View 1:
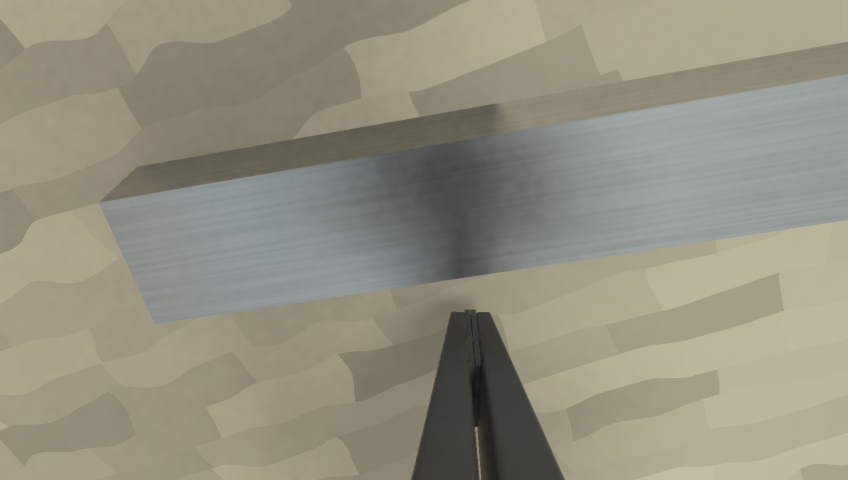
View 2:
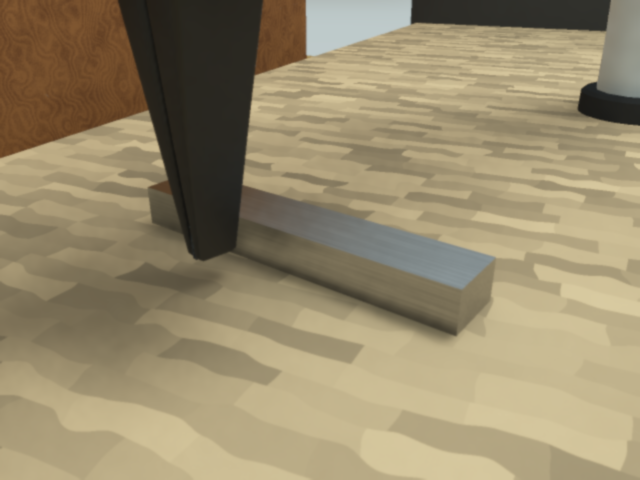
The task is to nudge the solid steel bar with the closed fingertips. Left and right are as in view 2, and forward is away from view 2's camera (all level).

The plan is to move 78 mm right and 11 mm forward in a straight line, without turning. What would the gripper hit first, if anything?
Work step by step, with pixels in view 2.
Path of the gripper's tip: [212, 253] to [392, 241]
Height above the table: 12 mm to 12 mm
After 18 mm, a finger hits the solid steel bar at [263, 224].
Answer: The solid steel bar
